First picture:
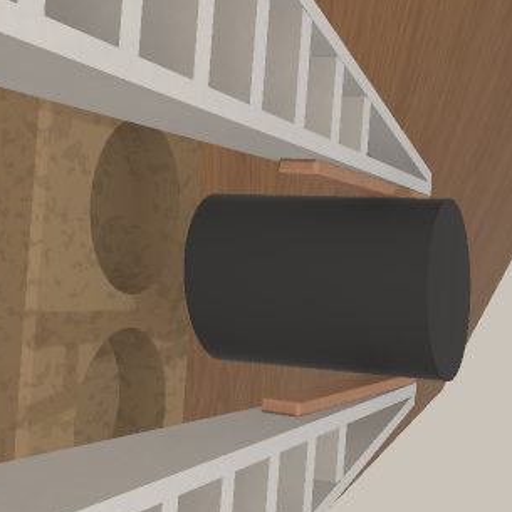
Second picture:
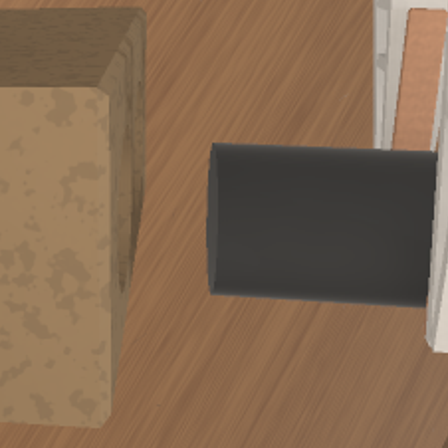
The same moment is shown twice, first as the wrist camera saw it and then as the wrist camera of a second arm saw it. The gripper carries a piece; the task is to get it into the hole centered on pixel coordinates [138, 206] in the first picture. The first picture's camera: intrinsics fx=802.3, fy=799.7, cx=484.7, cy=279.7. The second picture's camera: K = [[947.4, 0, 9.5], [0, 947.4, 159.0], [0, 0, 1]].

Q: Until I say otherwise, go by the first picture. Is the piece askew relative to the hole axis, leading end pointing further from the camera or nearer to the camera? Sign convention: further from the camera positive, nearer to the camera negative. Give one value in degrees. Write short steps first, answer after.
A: If it were straight, the piece would be seen about 52° from end-on
It's seen about 55° from end-on
Its tail end leans 55 - 52 = 3° further from the camera, so its leading end points nearer to the camera
Answer: -3
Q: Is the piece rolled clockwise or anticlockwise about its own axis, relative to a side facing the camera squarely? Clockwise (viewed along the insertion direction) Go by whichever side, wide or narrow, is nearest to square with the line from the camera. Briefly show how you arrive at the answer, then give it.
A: Across its leading end, its midline runs from (213, 194) to (229, 357)
Square to the camera, that would run from (227, 194) to (216, 361)
So it's rolled about 15° anticlockwise
Answer: anticlockwise
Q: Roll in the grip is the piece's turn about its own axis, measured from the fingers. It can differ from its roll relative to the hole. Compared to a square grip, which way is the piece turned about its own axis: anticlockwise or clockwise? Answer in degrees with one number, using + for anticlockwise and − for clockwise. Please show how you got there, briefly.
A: Across its leading end, its midline runs from (213, 194) to (229, 357)
Square in the fingers, that would run from (226, 194) to (217, 361)
So it's rolled about 14° anticlockwise
Answer: +14
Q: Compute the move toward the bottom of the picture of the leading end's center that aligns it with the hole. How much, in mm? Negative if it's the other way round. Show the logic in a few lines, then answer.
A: Leading end at (221, 278), hole at (138, 206)
Gap along the axis ≈ 10.6 mm
Pushed straight in, it lands at (168, 273)
Its miss has a component of 64.5 px toward the bottom of the picture
Scale that way ≈ 6.21 px/mm
Offset = 64.5 / 6.21 = 10.4 mm
Answer: -10.4
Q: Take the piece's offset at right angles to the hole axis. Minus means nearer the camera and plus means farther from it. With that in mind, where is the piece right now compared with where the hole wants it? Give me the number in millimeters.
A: +7.7 mm
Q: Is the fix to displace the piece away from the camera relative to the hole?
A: No
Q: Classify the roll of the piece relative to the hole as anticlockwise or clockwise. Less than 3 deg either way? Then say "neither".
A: anticlockwise
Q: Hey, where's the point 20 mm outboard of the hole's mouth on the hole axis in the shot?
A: (245, 212)
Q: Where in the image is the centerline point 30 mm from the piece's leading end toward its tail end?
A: (393, 288)
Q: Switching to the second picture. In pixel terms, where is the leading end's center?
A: (211, 215)
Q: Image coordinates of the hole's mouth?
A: (138, 144)
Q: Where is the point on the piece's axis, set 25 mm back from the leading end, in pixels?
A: (399, 225)
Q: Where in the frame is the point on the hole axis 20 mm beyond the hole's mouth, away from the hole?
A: (276, 145)
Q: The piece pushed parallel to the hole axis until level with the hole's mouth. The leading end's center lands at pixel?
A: (135, 214)
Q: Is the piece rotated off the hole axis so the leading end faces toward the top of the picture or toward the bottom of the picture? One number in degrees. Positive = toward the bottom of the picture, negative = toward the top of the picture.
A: -2
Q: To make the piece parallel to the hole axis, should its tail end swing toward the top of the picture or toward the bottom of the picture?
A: up
